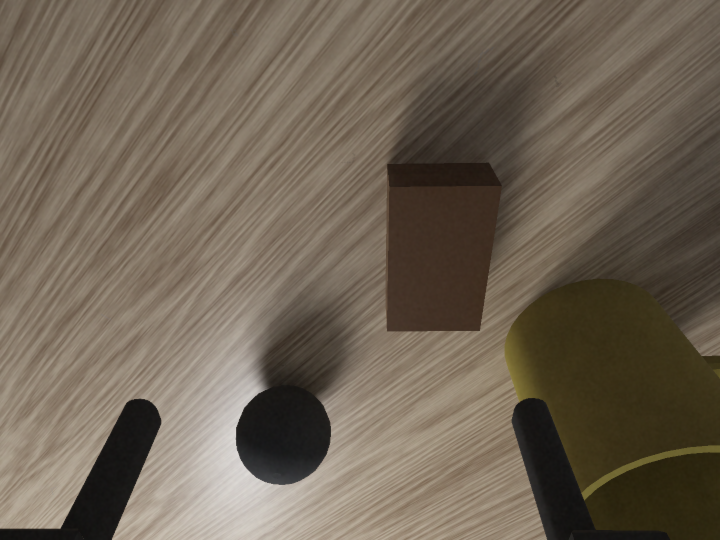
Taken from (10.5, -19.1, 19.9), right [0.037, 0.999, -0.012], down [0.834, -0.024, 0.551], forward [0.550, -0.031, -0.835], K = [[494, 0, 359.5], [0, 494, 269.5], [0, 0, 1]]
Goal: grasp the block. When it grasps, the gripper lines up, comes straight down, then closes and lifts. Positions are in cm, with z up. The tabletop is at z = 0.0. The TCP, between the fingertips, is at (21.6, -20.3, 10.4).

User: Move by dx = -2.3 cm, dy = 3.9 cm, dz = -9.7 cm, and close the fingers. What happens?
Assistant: It's held firmly, and lifts cleanly.

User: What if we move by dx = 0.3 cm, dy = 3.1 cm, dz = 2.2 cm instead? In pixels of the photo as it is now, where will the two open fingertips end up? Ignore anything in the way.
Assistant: (256, 488) and (660, 488)

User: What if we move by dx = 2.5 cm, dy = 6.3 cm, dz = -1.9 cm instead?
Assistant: (379, 416) and (674, 415)
